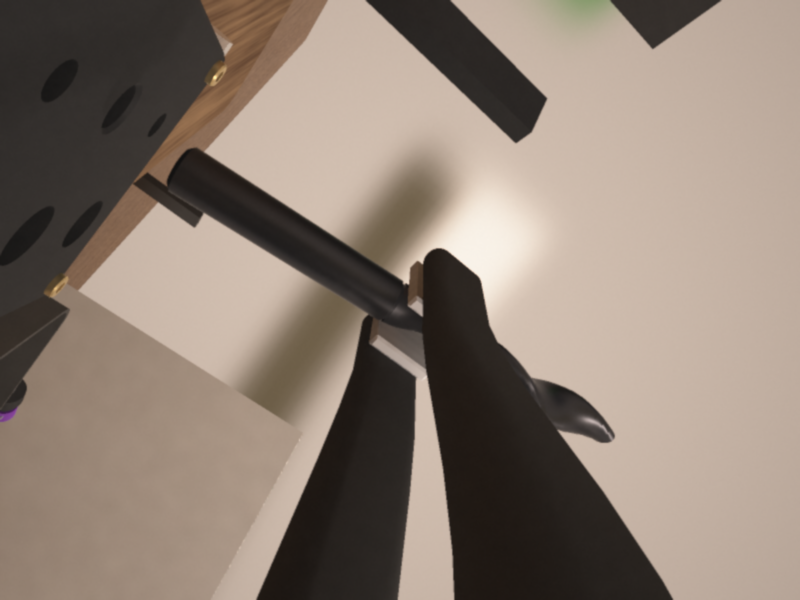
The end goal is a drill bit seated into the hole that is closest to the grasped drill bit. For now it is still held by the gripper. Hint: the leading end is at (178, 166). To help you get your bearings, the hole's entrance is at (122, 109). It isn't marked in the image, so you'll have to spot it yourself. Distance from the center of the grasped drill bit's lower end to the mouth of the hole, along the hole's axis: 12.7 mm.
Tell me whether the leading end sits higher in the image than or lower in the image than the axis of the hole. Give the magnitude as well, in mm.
Lower, 2.0 mm
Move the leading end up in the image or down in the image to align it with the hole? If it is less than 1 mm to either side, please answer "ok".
Up
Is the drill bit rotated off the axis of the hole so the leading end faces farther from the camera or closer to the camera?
Farther
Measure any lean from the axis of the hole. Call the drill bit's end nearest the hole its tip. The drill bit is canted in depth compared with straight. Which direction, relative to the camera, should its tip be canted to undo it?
Toward the camera
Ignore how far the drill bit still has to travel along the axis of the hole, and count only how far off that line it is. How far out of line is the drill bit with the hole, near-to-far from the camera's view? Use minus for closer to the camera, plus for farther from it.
-4.4 mm
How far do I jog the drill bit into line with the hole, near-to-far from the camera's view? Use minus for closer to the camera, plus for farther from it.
+4.4 mm
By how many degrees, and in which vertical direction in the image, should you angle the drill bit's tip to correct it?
5° up
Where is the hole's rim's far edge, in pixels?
(128, 114)
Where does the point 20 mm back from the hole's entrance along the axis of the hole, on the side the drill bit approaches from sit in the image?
(225, 187)
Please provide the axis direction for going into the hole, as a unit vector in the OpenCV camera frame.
[-0.76, -0.58, -0.29]
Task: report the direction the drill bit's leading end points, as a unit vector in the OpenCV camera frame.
[-0.82, -0.52, -0.25]
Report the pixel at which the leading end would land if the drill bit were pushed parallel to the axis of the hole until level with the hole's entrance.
(107, 114)
